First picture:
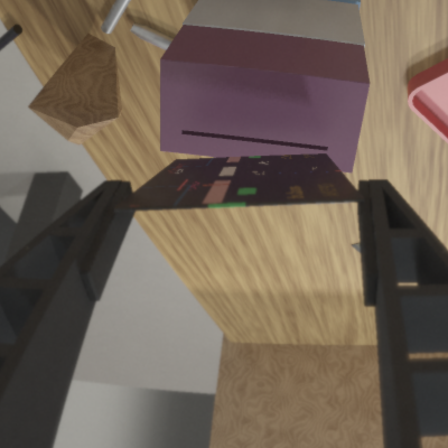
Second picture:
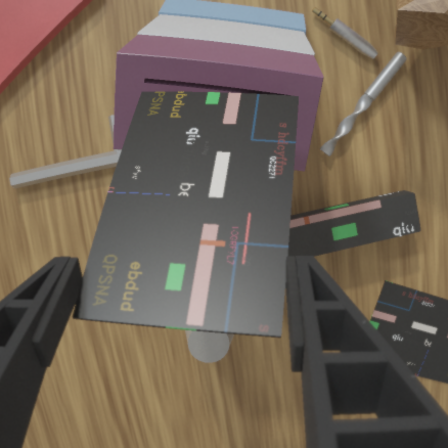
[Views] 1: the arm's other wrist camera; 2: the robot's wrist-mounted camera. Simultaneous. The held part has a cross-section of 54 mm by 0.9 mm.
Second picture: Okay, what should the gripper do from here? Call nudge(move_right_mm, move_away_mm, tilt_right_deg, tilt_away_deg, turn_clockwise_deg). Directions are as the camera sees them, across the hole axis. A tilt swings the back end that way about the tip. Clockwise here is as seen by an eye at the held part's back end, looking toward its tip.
nudge(0.0, 1.2, -1, -25, 8)
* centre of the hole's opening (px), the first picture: (254, 140)
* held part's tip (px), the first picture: (250, 157)
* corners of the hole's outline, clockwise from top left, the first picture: (183, 130), (326, 146), (325, 150), (183, 134)
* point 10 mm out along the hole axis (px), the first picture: (251, 154)
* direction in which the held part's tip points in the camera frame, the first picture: [-0.09, -0.19, 0.98]
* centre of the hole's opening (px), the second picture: (220, 88)
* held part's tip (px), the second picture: (218, 93)
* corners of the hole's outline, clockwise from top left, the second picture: (146, 78), (294, 95), (294, 100), (145, 83)
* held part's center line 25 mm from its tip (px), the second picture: (207, 145)
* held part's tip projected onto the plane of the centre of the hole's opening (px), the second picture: (220, 85)
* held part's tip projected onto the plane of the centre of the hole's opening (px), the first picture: (253, 142)
